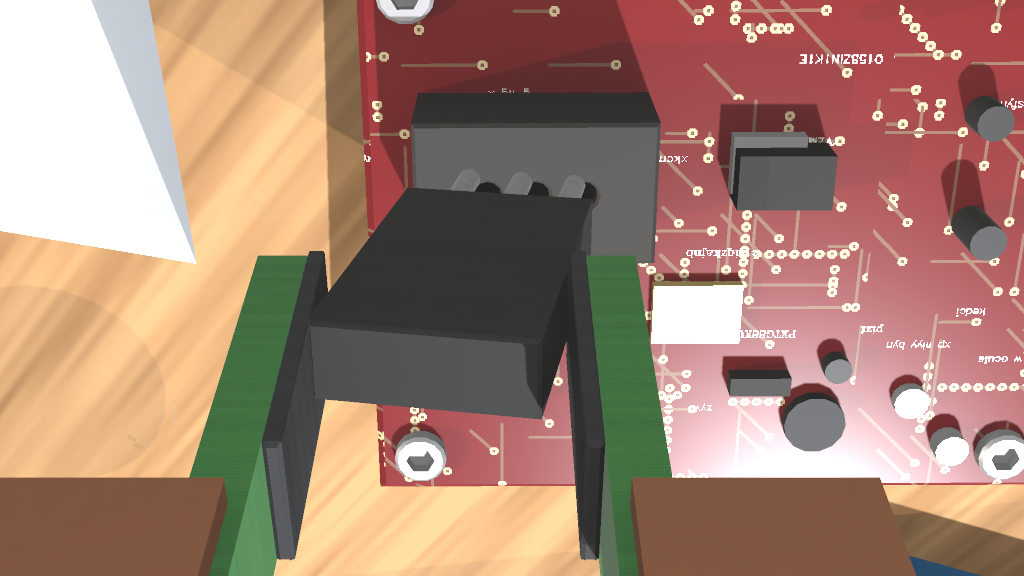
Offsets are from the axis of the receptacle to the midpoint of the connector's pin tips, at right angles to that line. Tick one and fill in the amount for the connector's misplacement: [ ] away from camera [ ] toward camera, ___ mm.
Toward camera, 5.7 mm

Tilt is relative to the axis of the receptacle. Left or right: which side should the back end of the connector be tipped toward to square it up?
Right

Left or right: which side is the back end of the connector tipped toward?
Left

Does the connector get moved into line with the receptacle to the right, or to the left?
right
